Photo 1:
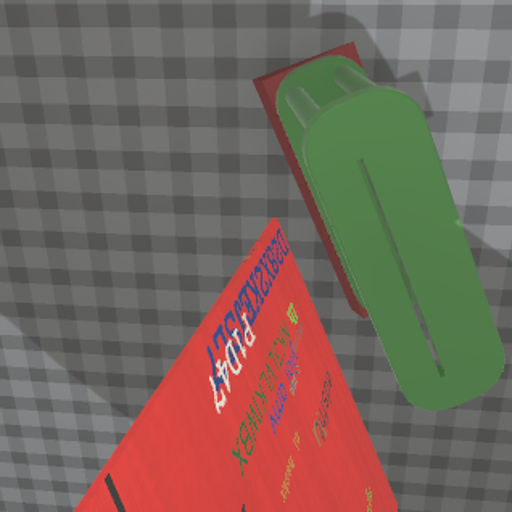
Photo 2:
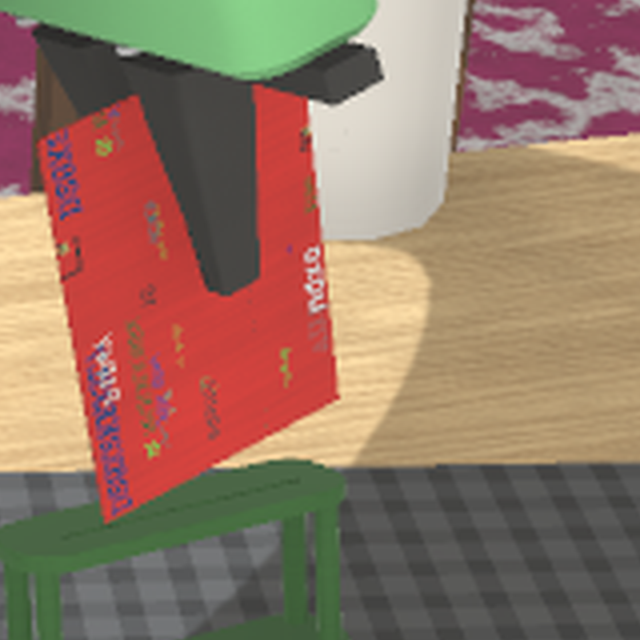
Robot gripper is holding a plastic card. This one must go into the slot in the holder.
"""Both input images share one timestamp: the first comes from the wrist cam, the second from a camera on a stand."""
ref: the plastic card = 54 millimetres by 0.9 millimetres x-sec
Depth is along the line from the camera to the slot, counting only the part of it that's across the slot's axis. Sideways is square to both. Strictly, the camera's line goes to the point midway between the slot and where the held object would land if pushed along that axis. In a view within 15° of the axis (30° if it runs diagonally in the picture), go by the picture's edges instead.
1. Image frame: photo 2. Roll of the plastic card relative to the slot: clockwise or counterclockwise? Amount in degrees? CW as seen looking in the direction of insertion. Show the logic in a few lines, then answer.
Across its tip, its midline runs from [111, 519] to [332, 401]
Matched to the slot, that would run from [109, 518] to [334, 403]
So it's rolled about 1° counterclockwise
Answer: Counterclockwise, 1 deg
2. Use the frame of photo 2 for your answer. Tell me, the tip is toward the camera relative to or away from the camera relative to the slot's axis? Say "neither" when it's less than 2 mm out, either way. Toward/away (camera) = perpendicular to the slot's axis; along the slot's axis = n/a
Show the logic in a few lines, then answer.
Photo 2: tip at [223, 459], slot at [183, 508]
Photo 1: tip at [335, 361], slot at [404, 275]
Let g be the gap along the axis, d the offset away from photo 2's camera, and s the offset to the right in photo 2
s ≈ 8.2 mm
In photo 2 it looks 8.8 mm out along the axis: 0.94 g + 0.34 d = 8.8
In photo 1 it looks -18.0 mm across the axis (right is positive): 0.75 d - 0.66 s = -18.0
Solving: g = 15.4 mm, d = -16.8 mm
Answer: Toward
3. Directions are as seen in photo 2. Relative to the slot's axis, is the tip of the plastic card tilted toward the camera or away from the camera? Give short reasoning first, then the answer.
If it were straight, the plastic card would be seen about 71° from end-on
It's seen about 50° from end-on
Its rear end leans 71 - 50 = 21° toward the camera, so its tip points away from the camera
Answer: Away
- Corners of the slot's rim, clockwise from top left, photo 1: [358, 165], [364, 162], [444, 371], [439, 373]
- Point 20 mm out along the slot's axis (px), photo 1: [449, 342]
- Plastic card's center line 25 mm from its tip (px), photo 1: [315, 472]
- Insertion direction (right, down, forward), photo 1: [-0.11, -0.27, 0.96]
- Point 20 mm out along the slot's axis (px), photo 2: [179, 411]
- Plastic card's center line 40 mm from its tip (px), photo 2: [200, 292]
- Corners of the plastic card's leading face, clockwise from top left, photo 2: [110, 518], [331, 400], [333, 403], [112, 520]
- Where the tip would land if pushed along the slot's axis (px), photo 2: [226, 536]
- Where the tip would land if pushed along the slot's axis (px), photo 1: [315, 306]
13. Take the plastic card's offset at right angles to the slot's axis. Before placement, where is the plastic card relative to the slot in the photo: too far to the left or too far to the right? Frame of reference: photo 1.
It's too far to the left.
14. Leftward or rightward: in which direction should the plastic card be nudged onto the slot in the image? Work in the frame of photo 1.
Rightward
